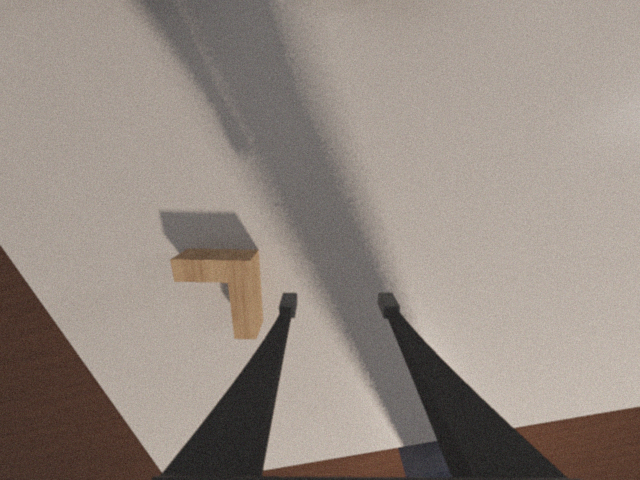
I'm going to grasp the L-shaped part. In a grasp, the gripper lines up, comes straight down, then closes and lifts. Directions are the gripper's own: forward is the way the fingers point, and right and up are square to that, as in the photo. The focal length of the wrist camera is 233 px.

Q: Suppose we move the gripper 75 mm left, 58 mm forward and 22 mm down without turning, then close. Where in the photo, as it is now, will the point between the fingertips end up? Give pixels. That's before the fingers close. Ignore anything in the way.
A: [247, 284]

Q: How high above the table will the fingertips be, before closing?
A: 8 mm

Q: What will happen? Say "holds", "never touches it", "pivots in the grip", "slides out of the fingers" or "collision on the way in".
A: holds
